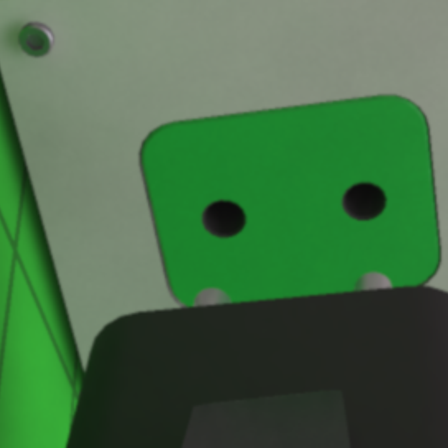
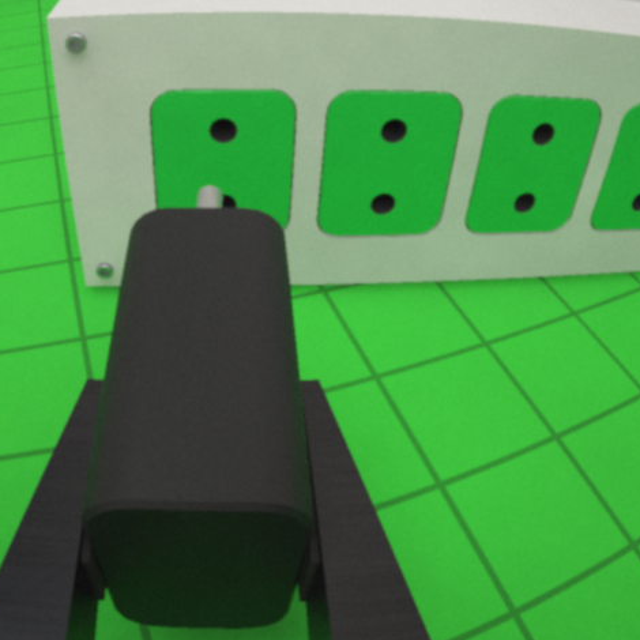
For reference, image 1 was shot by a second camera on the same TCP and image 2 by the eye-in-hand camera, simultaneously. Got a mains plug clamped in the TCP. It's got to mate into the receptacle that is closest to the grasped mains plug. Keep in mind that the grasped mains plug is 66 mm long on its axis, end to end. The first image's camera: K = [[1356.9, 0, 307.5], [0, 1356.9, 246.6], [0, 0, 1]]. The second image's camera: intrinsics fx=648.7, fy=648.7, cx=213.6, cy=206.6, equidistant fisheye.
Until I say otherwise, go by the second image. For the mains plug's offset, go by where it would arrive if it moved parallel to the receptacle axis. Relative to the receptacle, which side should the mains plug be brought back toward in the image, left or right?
Right
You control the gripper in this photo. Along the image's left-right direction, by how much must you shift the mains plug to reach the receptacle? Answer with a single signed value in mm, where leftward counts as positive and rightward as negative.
-2.8 mm
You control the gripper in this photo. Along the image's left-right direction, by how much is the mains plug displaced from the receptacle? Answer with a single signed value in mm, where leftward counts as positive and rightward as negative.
+2.8 mm
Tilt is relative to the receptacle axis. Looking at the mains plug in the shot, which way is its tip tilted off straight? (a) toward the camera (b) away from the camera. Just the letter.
a
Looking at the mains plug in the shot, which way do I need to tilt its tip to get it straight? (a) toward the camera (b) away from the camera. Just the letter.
b
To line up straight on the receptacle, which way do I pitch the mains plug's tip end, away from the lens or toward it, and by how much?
Away from the lens, 2°
